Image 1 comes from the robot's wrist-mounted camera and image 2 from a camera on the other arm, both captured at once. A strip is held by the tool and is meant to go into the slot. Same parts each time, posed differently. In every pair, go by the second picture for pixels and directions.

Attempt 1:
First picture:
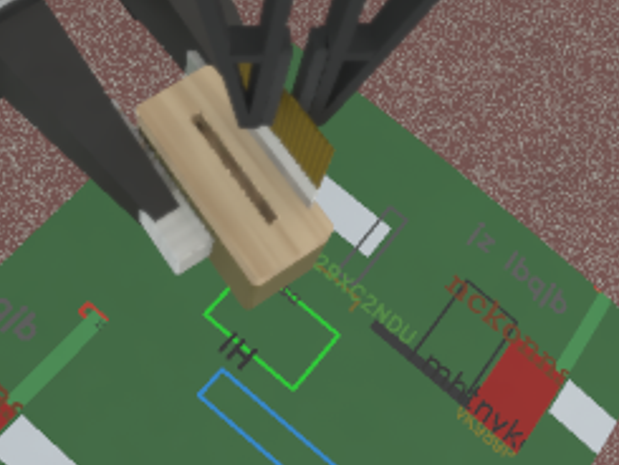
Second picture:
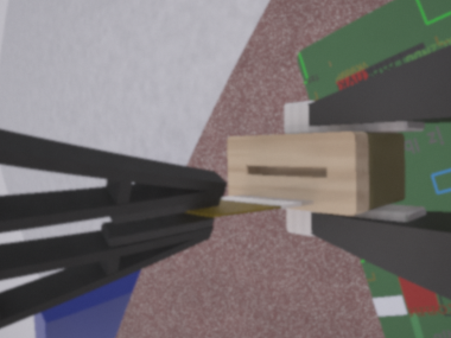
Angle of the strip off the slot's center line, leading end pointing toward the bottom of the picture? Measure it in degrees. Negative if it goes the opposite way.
+1.8
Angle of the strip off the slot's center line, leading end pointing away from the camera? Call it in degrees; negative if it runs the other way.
-0.1
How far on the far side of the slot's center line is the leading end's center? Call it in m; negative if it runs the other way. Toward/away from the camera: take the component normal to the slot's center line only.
+0.003
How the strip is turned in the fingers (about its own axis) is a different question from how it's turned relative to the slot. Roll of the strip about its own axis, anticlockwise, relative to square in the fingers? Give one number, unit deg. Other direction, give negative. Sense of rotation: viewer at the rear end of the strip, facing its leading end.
+31.0
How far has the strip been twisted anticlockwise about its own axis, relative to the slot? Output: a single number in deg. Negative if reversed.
+0.8
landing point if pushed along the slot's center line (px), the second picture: (275, 199)
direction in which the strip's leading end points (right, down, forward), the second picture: [0.62, 0.03, 0.78]
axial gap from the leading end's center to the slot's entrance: 0.000 m

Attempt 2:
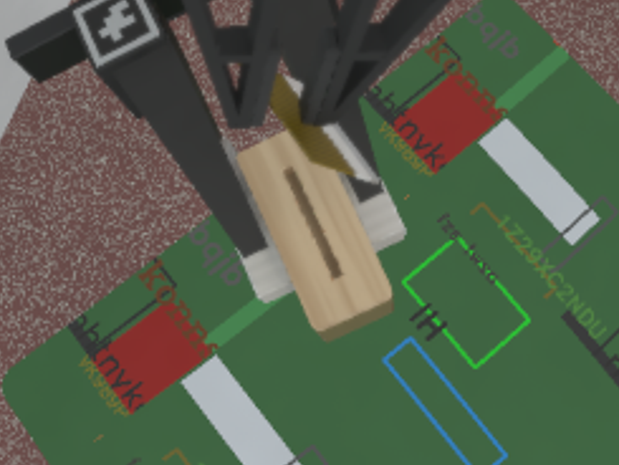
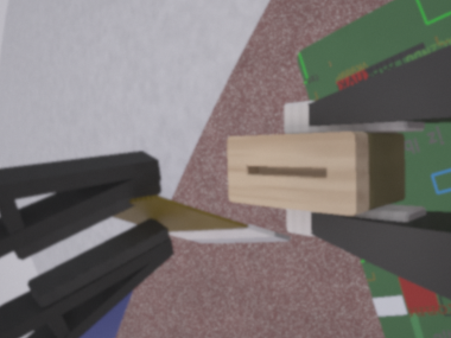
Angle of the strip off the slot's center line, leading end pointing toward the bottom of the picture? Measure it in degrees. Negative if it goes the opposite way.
+20.7
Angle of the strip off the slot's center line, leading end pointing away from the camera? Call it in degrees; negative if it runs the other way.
+5.1
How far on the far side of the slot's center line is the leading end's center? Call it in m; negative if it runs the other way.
-0.004
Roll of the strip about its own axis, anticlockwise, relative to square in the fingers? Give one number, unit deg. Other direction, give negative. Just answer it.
+32.3
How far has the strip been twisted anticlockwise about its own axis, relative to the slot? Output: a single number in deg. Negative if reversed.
+10.0
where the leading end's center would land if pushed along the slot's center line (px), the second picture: (307, 224)
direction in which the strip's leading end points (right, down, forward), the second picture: [0.57, 0.36, 0.74]
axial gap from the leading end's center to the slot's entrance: 0.019 m

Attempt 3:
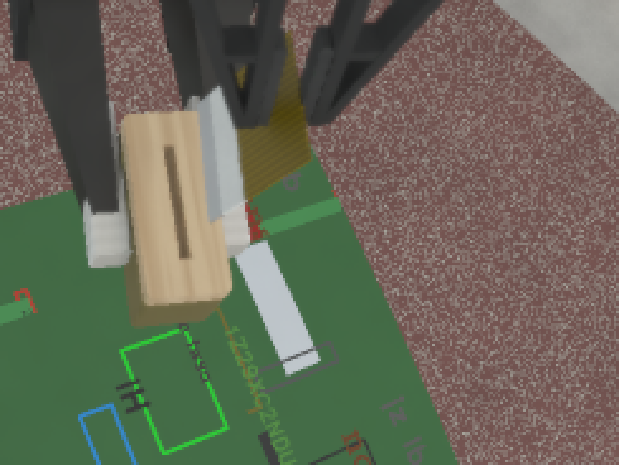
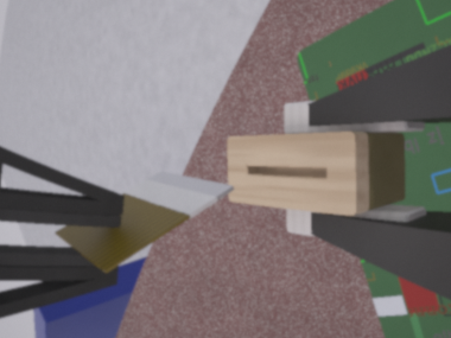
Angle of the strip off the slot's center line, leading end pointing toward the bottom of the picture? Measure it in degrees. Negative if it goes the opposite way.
-21.8
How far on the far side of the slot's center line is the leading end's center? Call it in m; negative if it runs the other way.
+0.002
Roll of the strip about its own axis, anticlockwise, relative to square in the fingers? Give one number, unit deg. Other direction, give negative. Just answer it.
+0.7
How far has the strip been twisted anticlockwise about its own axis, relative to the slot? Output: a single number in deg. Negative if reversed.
-4.8
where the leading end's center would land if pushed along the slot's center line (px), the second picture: (276, 172)
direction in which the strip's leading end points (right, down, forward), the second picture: [0.56, -0.38, 0.74]
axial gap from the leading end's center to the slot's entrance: 0.023 m

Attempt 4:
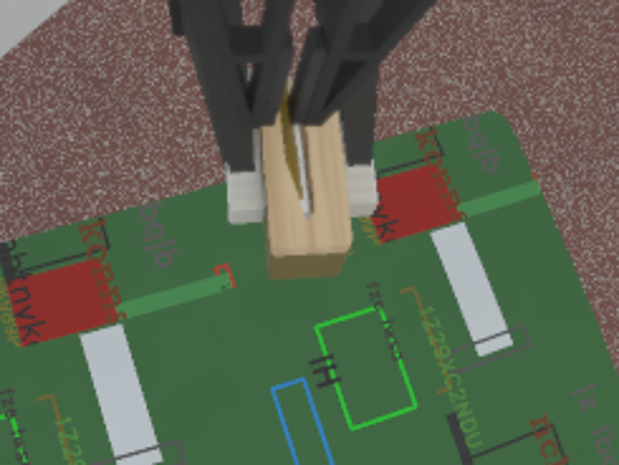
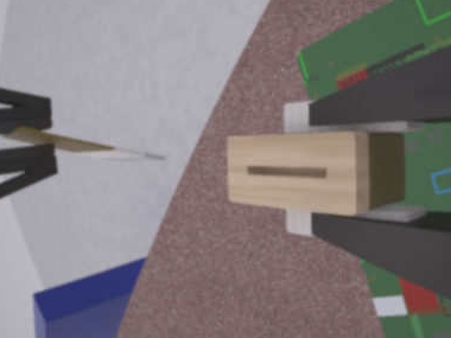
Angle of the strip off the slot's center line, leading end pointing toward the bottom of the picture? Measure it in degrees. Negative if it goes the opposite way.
+11.3
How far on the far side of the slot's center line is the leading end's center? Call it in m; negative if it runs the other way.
+0.013
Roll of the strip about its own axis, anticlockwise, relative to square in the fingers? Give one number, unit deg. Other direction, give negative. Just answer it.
0.0
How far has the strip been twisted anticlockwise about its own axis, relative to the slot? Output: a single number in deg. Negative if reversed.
+1.3
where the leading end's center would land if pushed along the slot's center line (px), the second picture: (244, 154)
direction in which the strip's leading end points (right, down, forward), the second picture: [0.61, 0.19, 0.77]
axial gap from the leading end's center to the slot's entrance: 0.030 m

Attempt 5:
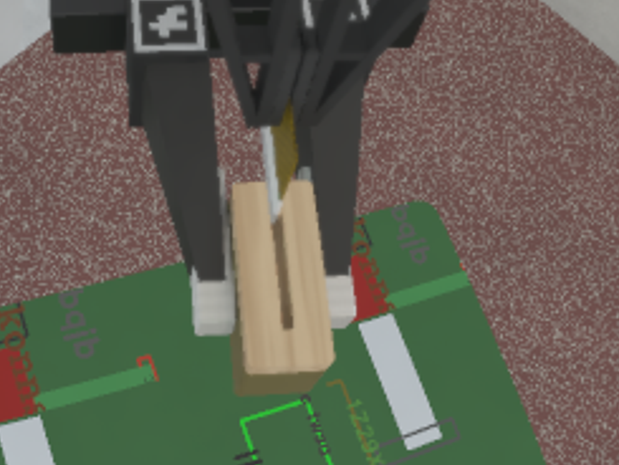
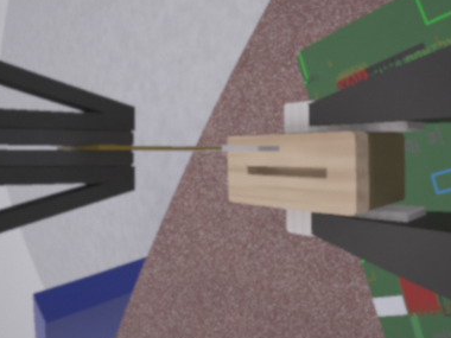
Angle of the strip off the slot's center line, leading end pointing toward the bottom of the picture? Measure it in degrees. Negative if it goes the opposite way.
+1.6
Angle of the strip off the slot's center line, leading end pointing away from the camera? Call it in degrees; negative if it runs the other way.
-4.0
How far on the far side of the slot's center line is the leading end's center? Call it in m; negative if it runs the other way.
-0.011
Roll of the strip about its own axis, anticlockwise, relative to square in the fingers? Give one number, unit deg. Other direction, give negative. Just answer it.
0.0
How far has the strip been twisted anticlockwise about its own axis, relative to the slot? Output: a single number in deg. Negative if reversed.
0.0
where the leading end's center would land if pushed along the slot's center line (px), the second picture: (321, 146)
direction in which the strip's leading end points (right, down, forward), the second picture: [0.67, 0.02, 0.74]
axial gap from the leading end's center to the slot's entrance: 0.024 m
